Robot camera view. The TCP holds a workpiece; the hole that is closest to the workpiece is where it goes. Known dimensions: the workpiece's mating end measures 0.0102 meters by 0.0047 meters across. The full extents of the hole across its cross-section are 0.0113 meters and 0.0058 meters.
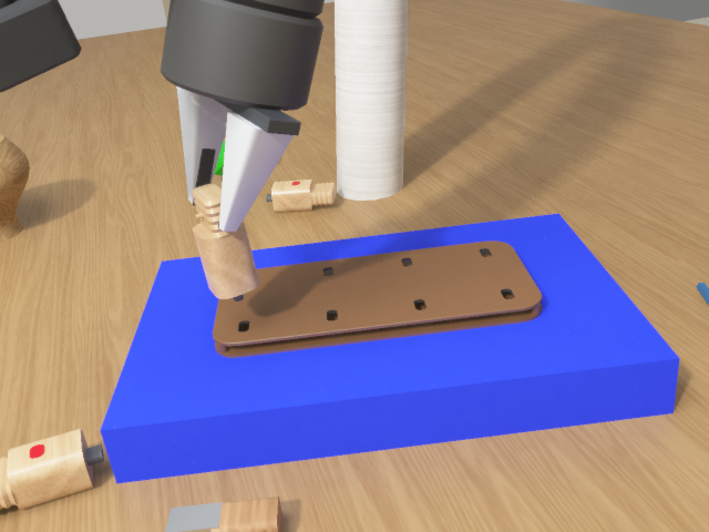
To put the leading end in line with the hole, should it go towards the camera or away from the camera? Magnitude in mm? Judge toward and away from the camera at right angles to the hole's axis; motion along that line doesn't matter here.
Away, 2 mm

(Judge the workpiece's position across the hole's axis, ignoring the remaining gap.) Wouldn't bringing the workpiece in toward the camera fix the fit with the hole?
No

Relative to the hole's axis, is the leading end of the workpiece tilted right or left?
Right

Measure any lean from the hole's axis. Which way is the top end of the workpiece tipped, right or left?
It's tipped left.

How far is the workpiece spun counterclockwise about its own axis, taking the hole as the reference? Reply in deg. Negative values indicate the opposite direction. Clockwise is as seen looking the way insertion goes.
23

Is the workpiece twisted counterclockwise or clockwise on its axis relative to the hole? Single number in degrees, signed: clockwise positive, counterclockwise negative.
-23
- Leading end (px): (237, 297)
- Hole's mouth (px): (243, 326)
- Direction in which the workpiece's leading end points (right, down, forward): [0.17, 0.89, 0.43]
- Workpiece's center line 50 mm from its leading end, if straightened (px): (219, 206)
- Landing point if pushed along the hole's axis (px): (243, 328)
